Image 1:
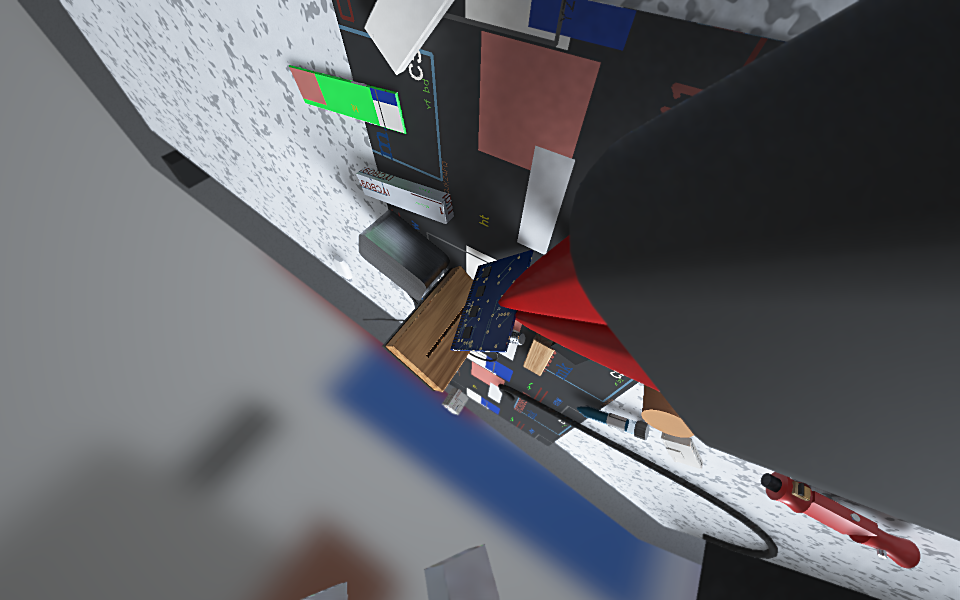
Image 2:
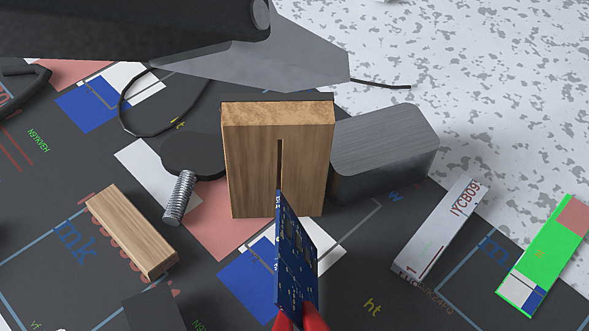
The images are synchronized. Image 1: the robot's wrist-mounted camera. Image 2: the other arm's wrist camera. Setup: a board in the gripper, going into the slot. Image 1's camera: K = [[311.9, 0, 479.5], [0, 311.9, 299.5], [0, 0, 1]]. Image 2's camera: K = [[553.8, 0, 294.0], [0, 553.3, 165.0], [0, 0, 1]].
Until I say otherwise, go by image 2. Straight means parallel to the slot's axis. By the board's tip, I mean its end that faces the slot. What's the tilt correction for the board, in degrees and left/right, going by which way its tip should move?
3° left

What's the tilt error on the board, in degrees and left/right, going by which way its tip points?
3° right

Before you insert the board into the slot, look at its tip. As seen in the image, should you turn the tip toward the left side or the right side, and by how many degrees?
The left side, 3 degrees

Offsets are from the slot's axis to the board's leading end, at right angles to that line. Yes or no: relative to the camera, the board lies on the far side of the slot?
Yes

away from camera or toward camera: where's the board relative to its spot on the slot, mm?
away from camera, 5.5 mm

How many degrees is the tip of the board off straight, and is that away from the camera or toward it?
2°, toward the camera

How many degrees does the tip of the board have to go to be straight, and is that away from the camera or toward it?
2°, away from the camera

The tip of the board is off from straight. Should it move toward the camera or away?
away

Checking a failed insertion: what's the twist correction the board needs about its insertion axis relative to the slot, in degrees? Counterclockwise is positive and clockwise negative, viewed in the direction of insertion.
-19°

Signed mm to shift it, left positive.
8.1 mm

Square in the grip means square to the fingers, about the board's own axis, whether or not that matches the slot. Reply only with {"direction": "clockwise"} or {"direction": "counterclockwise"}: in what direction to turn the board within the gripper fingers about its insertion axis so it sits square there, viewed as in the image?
{"direction": "clockwise"}

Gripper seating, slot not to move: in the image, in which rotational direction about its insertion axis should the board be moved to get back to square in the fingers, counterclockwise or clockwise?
Clockwise
